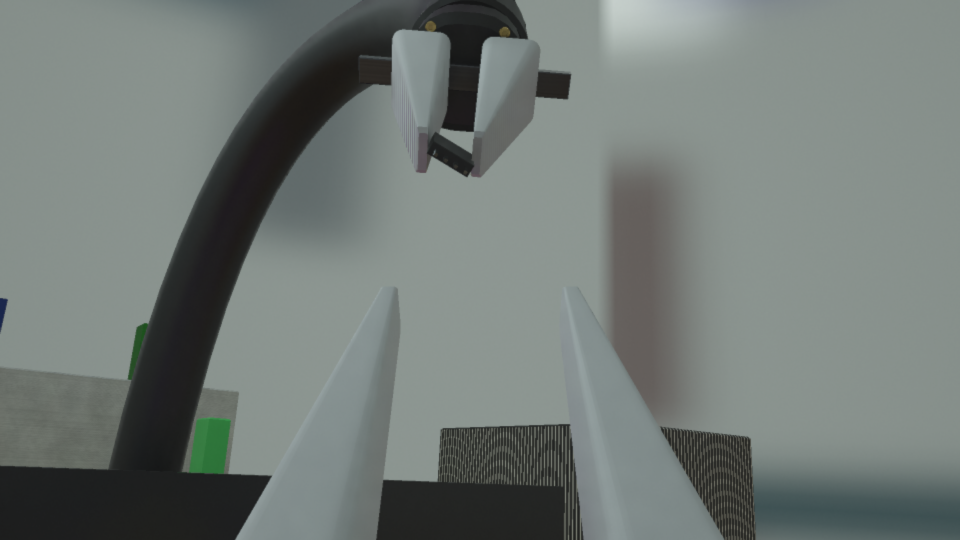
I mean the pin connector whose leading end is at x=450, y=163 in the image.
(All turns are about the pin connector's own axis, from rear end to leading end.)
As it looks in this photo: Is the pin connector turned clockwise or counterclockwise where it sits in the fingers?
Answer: clockwise
